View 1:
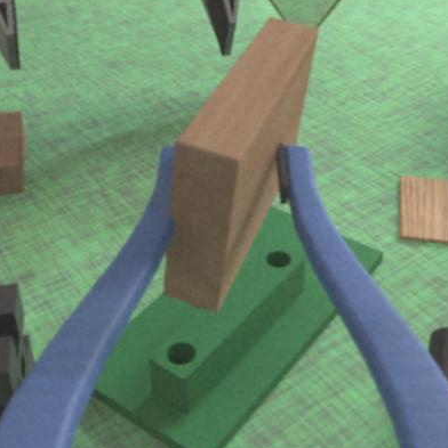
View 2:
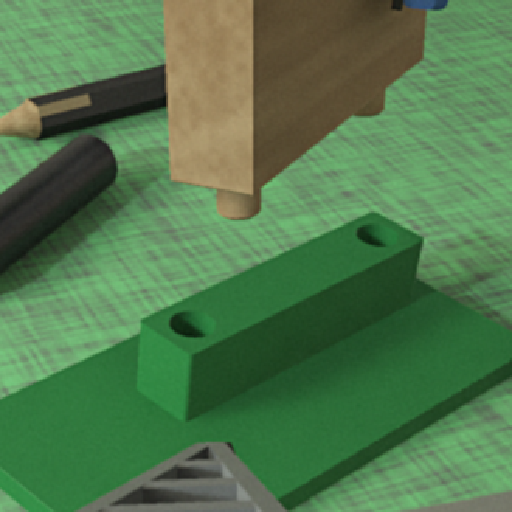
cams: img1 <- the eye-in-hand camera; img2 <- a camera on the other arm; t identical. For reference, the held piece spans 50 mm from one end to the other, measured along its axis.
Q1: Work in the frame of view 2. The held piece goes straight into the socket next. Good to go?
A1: No. Swing the held piece's rear end 7° right and 5° to the near side, pivoting on its bottom. Roll it 17° clockwise, as seen from its rear end. Then slide it straight in.

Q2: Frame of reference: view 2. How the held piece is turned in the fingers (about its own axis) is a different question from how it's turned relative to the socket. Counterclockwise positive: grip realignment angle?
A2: +20°

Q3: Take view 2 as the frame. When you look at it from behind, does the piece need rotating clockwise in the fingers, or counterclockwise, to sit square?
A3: counterclockwise
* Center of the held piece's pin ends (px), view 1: (232, 240)
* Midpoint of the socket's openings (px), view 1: (233, 302)
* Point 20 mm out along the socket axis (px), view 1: (232, 246)
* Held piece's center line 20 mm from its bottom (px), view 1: (241, 181)
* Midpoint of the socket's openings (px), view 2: (289, 277)
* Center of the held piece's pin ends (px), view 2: (306, 158)
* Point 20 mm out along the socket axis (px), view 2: (305, 168)
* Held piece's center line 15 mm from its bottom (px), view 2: (308, 62)
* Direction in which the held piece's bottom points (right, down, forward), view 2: [0.05, 0.79, 0.61]
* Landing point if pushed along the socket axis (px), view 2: (289, 278)
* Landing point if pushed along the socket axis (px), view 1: (233, 302)

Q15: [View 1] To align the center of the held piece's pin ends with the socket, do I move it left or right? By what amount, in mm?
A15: 0.0 mm
